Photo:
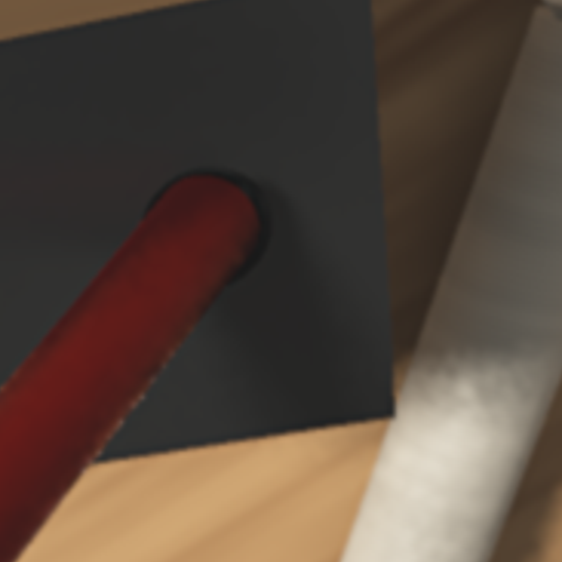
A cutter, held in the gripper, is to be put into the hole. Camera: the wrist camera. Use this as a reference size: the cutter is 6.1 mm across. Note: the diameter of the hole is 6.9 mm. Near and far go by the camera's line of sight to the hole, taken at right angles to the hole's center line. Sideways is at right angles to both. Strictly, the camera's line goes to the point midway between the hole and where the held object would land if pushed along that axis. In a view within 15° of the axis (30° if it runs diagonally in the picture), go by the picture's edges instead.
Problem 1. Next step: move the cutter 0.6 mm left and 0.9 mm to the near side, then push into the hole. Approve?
No. That move goes the wrong way. Swing the cutter's tail end 30.9 degrees right, pivoting on its leading end. Move the cutter 0.6 mm left and 0.9 mm to the far side. Then guide it straight in.
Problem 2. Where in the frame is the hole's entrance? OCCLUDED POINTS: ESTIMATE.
(205, 230)
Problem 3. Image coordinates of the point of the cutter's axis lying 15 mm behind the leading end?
(109, 346)
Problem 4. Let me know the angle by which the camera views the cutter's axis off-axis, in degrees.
34.5 degrees
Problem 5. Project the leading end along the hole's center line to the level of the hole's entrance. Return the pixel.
(208, 211)
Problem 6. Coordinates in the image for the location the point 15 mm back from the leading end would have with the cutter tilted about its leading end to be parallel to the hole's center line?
(252, 297)
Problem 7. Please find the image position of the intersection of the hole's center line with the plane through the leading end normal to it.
(209, 236)
